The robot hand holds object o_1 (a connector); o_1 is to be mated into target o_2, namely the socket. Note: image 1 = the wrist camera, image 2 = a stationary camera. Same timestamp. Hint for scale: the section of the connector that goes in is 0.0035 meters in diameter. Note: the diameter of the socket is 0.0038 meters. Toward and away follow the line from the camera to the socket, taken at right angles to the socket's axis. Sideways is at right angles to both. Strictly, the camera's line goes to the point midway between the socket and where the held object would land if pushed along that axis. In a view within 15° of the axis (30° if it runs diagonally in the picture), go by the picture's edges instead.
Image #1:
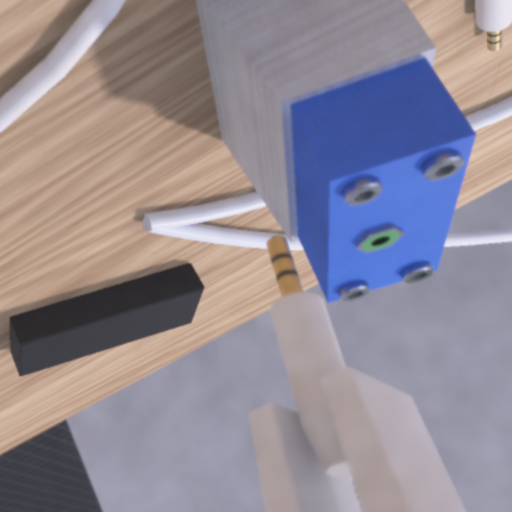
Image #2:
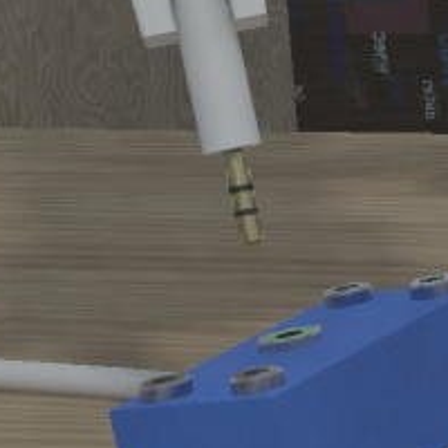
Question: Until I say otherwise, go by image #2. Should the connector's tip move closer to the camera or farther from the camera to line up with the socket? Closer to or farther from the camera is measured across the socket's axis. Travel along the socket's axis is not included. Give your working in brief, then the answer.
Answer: Image #2: tip at (253, 244), socket at (289, 334)
Image #1: tip at (275, 239), socket at (380, 241)
Let g be the gap along the axis, d the offset away from image #2's camera, and s the offset to the right in image #2
s ≈ -2.1 mm
In image #2 it looks 13.8 mm out along the axis: 0.98 g + 0.18 d = 13.8
In image #1 it looks -6.9 mm out along the axis: 0.92 g - 0.36 d - 0.13 s = -6.9
Solving: g = 7.1 mm, d = 38.1 mm
So: closer
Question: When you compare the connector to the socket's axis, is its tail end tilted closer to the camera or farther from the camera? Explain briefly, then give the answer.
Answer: If it were straight, the connector would be seen about 81° from end-on
It's seen about 93° from end-on
Its tail end leans 93 - 81 = 12° farther from the camera, so its tip points closer to the camera
So: farther
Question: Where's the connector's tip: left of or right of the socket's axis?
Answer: left
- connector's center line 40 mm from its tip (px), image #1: (344, 460)
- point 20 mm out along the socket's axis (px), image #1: (426, 329)
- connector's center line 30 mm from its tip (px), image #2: (208, 41)
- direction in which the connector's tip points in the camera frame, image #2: [0.21, 0.98, 0.04]
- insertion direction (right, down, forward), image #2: [0.18, 0.95, 0.24]
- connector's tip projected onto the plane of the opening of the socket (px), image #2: (264, 291)
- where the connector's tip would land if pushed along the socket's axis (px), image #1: (261, 207)
